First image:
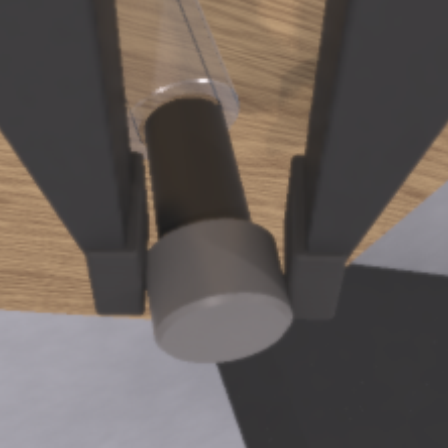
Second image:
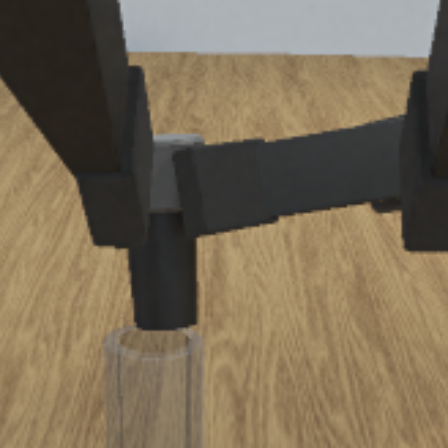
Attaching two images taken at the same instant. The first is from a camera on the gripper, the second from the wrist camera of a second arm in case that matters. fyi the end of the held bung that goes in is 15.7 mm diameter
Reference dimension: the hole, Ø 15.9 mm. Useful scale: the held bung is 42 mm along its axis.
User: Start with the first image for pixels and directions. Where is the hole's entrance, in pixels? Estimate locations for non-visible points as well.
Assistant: x=180, y=123

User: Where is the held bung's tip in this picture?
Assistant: x=184, y=124

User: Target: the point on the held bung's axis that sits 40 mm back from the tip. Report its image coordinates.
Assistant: x=223, y=325

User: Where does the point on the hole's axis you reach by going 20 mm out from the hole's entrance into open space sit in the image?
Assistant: x=215, y=214

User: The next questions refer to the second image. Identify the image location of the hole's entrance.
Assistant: x=153, y=339

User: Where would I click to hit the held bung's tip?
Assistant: x=166, y=323

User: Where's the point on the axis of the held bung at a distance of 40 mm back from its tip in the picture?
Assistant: x=155, y=145

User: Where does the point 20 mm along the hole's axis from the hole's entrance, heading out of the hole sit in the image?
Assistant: x=153, y=254

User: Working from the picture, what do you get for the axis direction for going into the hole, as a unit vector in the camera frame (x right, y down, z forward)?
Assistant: [-0.02, 0.96, 0.30]

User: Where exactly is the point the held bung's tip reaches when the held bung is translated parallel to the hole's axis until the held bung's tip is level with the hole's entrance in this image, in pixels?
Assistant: x=166, y=336

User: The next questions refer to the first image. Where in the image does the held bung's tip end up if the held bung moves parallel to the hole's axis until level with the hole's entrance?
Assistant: x=179, y=111

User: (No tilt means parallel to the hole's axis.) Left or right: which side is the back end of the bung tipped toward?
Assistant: Left

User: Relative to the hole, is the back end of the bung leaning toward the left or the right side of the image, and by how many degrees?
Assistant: Toward the left side, 8 degrees

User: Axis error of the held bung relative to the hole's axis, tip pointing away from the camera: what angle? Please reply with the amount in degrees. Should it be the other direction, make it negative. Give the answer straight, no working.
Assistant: 3

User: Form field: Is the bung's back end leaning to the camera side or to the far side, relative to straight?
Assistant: The back end leans 3° to the camera side.

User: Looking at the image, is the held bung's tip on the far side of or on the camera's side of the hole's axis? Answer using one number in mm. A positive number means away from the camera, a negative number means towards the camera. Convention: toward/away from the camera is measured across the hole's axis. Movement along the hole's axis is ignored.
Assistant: -4
